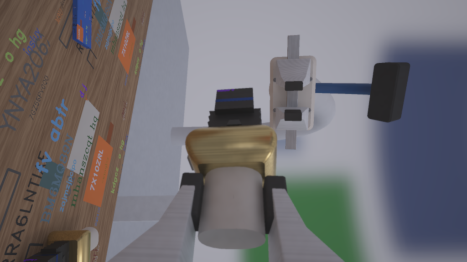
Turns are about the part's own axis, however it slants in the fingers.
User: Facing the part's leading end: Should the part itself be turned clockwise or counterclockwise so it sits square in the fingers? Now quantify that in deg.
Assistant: 7° counterclockwise
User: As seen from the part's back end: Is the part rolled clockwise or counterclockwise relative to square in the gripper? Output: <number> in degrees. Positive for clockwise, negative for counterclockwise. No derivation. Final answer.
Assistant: -7
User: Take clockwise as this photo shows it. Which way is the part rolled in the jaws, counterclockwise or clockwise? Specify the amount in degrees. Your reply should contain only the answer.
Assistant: 7° counterclockwise
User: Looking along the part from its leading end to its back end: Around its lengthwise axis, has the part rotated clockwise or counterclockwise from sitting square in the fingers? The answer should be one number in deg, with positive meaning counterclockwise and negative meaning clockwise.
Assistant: -7
